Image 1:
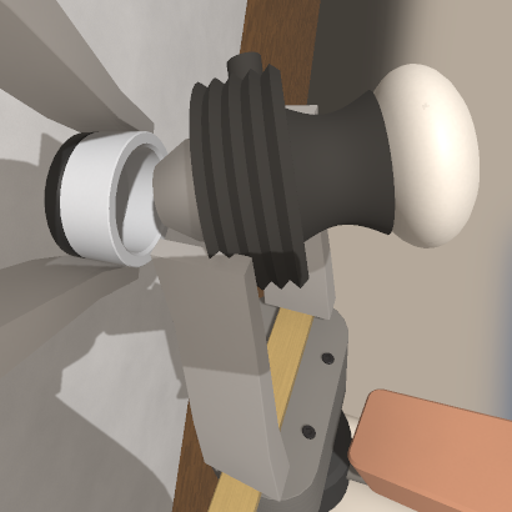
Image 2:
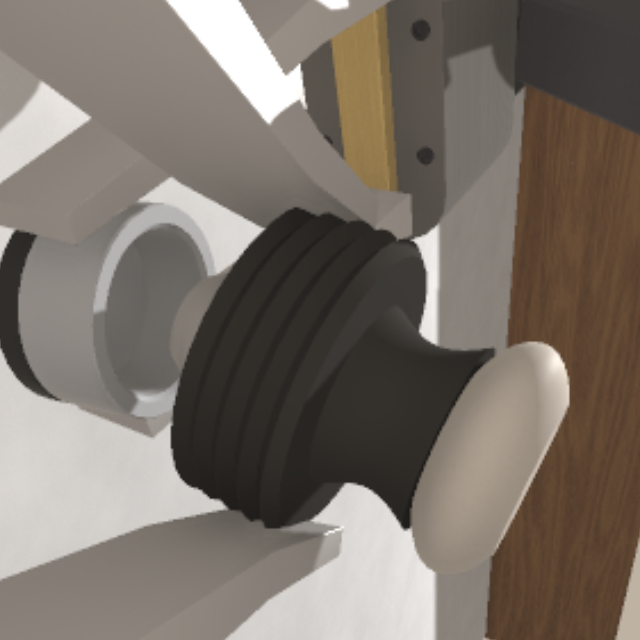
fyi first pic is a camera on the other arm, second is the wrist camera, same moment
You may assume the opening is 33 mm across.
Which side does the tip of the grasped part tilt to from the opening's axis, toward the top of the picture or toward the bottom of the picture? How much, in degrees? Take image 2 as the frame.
up, 15 degrees
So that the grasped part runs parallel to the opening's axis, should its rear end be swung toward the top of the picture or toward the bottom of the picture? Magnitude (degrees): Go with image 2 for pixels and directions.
up, 15 degrees
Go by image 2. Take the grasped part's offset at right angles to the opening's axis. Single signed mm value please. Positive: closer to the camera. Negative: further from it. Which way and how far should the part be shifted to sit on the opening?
2.9
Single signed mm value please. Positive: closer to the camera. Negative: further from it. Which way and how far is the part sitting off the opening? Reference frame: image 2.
-2.9
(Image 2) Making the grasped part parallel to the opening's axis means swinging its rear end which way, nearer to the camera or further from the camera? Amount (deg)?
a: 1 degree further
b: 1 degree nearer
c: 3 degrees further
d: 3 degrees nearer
d
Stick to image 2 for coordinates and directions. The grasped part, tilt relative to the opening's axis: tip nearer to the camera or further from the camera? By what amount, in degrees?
nearer, 3 degrees
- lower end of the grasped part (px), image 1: (163, 195)
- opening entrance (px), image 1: (145, 200)
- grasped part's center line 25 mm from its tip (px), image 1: (251, 181)
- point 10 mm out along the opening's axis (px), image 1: (175, 203)
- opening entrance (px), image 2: (162, 314)
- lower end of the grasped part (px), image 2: (199, 321)
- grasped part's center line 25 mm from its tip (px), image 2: (308, 372)
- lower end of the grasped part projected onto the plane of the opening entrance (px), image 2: (170, 316)
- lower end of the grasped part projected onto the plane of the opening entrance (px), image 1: (143, 193)
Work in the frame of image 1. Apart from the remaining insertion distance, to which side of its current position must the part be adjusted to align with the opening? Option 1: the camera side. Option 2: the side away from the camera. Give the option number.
2
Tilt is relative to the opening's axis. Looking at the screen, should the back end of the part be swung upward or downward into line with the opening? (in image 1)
downward
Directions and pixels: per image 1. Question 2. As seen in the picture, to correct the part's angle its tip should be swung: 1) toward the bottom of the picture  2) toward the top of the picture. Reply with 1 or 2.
2
